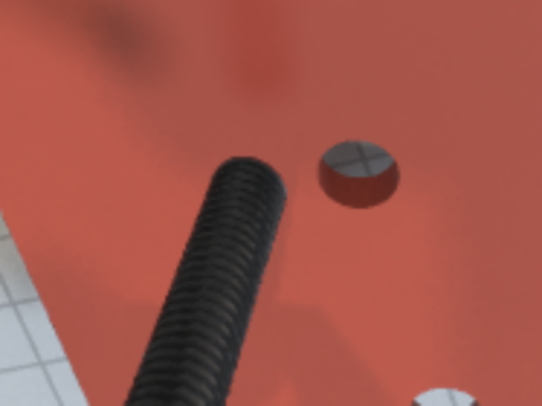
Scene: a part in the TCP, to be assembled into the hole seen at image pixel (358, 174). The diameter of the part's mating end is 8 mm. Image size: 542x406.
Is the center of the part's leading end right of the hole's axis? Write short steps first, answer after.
Tip at (249, 186), hole at (358, 174)
Gap along the axis ≈ 9.6 mm
Pushed straight in, it lands at (256, 127)
Its miss has a component of 103.9 px left
Scale that way ≈ 9.3 px/mm
Offset = 103.9 / 9.3 = 11.2 mm
Answer: No
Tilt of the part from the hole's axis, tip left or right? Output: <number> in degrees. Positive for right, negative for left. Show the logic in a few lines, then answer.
Tip at (249, 186)
20 mm back along its center line: (199, 334)
If it were straight, that would be at (232, 339)
The difference has a component of 33.1 px left
At about 11.47 px/mm, that's 33.1 / 11.47 = 2.9 mm
Its rear end leans asin(2.9 / 20) = 8° that way, so its tip points right
Answer: 8
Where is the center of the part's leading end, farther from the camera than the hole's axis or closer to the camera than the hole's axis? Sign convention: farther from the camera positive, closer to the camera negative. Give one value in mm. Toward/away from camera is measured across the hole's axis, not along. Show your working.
Tip at (249, 186), hole at (358, 174)
Gap along the axis ≈ 9.6 mm
Pushed straight in, it lands at (256, 127)
Its miss has a component of 37.5 px closer to the camera
Scale that way ≈ 7.72 px/mm
Offset = 37.5 / 7.72 = 4.9 mm
Answer: -4.9
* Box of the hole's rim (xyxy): [316, 140, 399, 208]
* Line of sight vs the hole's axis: 38°
